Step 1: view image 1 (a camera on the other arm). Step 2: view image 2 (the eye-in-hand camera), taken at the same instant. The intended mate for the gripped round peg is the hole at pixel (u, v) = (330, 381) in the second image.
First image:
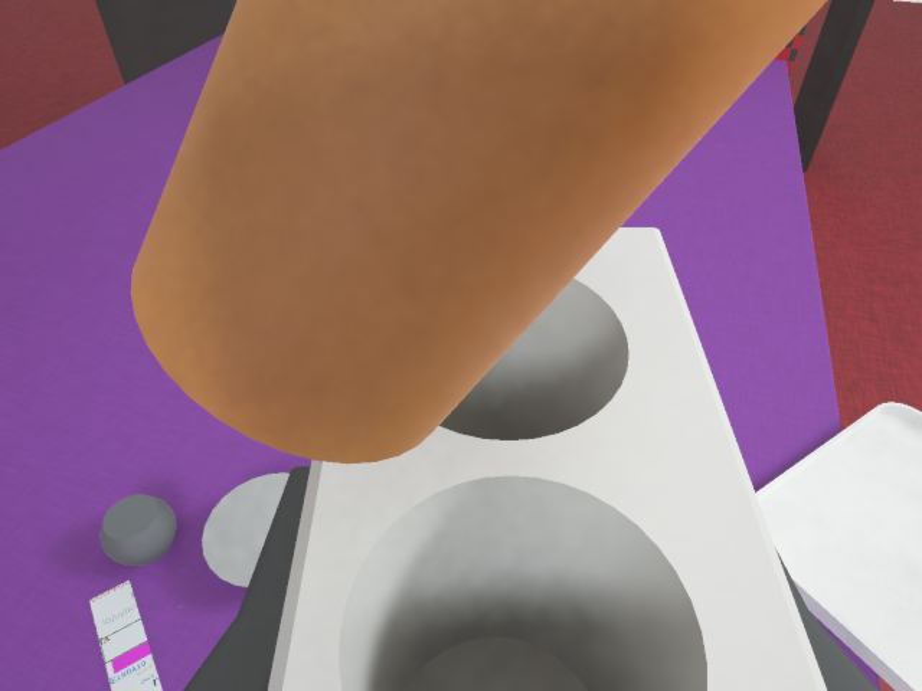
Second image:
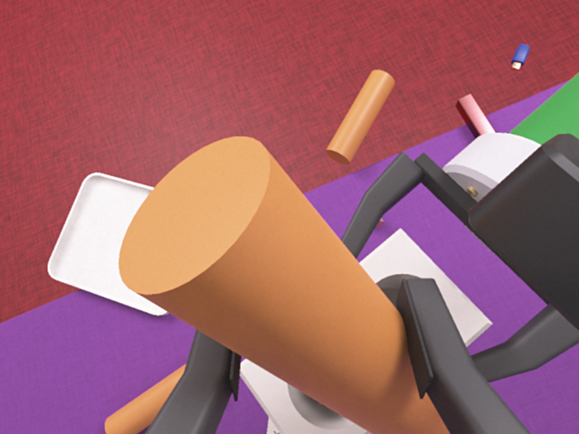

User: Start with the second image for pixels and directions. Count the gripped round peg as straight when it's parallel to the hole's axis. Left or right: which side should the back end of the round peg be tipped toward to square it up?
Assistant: Right
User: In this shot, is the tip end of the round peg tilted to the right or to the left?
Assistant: It's tilted to the right.
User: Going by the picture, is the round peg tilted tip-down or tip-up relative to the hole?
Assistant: tip-down
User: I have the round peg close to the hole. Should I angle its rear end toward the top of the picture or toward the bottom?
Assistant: Bottom
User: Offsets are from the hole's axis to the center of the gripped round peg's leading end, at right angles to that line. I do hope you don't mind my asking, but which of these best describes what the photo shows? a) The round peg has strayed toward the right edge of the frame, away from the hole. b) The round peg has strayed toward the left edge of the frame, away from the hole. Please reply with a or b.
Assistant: a
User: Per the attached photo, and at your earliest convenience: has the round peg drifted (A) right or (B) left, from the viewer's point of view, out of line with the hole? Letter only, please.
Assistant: A
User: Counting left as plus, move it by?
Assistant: 26.1 mm
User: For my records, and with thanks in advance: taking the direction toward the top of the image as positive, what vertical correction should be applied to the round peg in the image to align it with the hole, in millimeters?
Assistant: +3.4 mm
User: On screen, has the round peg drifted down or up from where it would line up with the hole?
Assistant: Down
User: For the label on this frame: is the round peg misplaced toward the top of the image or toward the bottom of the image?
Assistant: Bottom
